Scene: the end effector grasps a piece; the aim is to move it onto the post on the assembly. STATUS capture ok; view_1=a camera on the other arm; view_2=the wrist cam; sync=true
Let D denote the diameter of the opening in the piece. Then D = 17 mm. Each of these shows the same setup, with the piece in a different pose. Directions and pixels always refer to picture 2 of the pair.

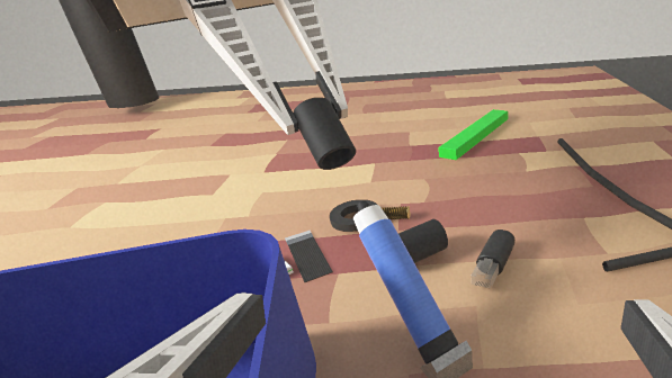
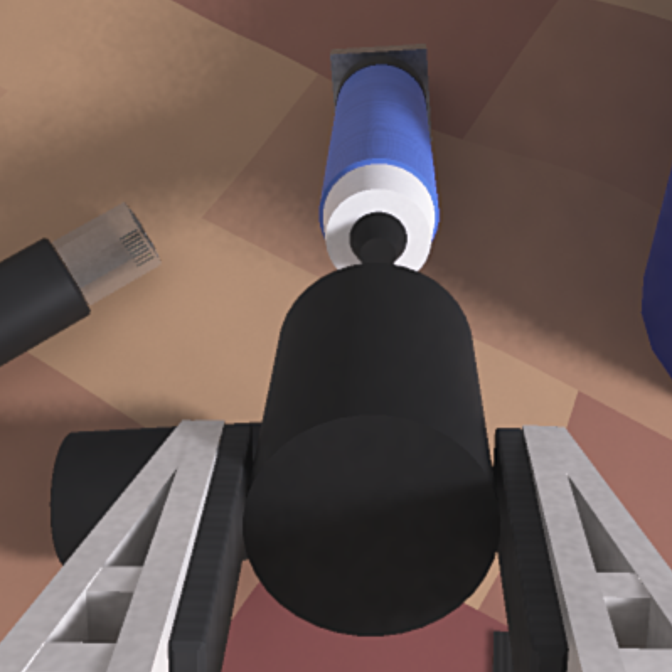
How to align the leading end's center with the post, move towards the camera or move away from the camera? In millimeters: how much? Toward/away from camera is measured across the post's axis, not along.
0 mm
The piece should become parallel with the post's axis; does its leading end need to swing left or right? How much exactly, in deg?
0 degrees
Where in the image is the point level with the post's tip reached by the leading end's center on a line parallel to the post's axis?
(378, 255)
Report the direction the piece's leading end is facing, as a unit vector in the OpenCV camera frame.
[-0.02, -0.30, 0.95]

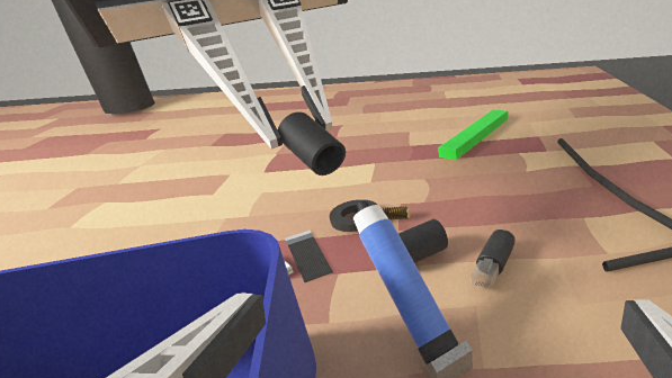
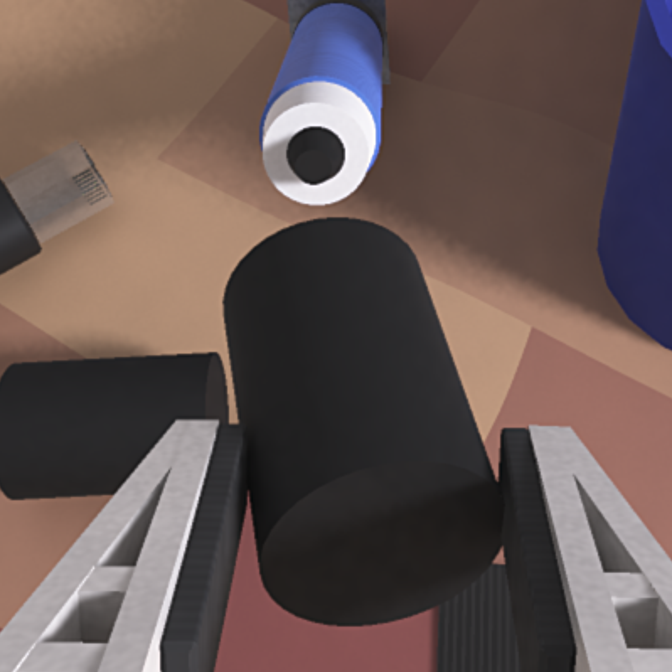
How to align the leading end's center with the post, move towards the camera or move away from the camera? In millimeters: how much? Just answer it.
Towards, 4 mm
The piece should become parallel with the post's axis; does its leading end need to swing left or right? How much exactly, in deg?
Right, 15 degrees
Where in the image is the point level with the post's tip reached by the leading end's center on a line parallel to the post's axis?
(336, 198)
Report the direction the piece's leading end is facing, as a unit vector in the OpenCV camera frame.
[-0.22, -0.57, 0.79]

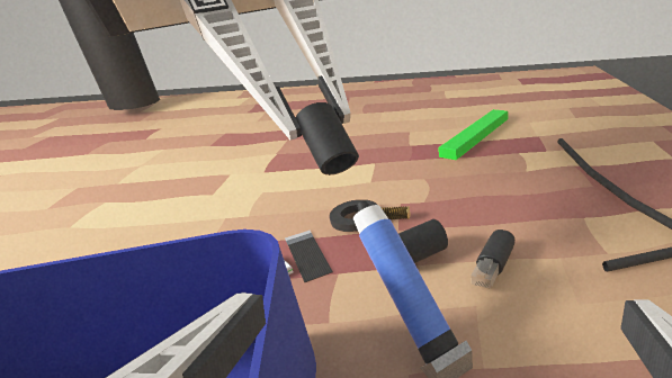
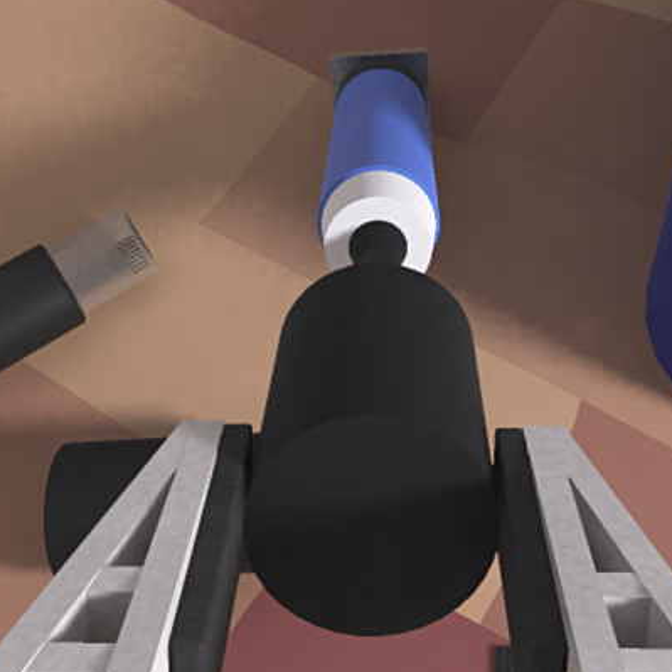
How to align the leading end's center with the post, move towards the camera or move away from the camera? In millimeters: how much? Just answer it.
0 mm
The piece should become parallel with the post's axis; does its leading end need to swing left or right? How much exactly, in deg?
0 degrees
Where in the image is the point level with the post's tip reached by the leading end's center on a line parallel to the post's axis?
(378, 264)
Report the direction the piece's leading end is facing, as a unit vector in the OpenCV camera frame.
[-0.02, -0.30, 0.95]

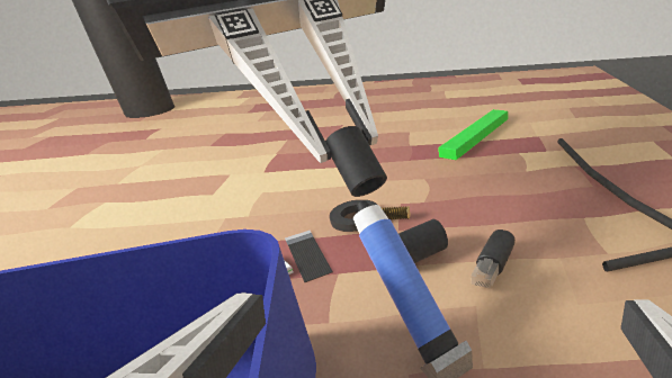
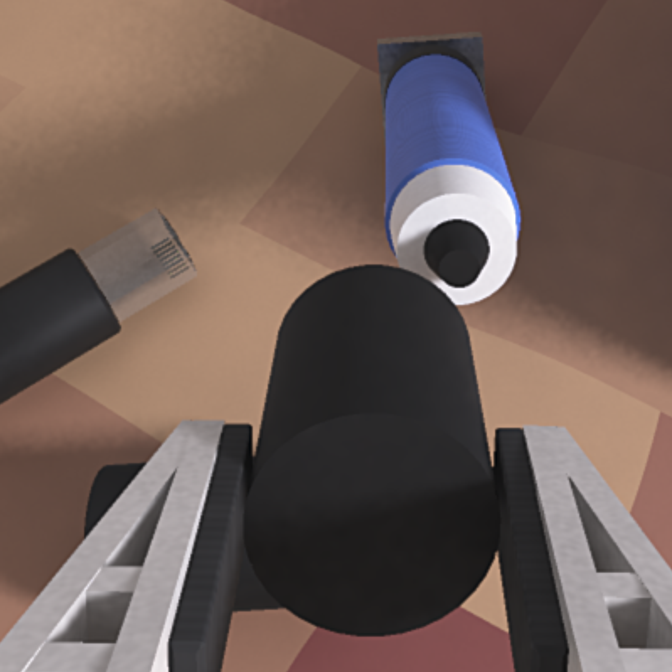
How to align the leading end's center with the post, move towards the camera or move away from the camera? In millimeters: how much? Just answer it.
Towards, 5 mm
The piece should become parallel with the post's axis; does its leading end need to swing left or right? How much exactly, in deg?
Right, 1 degree
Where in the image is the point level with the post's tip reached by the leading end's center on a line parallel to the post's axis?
(374, 316)
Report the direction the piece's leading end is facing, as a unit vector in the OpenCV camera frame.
[-0.03, -0.29, 0.96]
